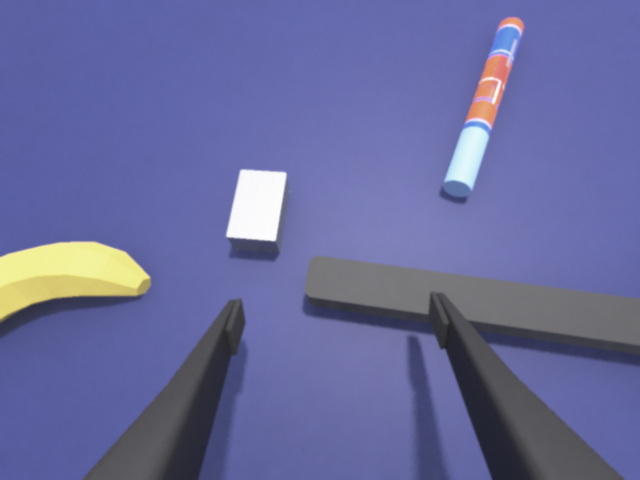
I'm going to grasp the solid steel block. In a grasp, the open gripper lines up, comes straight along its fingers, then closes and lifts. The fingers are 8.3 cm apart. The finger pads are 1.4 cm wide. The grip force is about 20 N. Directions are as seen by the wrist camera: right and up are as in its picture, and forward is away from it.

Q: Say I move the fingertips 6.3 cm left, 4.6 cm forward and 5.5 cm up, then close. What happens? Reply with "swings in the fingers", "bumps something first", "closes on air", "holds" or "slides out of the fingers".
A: holds

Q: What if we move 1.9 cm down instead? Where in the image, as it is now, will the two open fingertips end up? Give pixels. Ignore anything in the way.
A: (244, 351) and (429, 345)
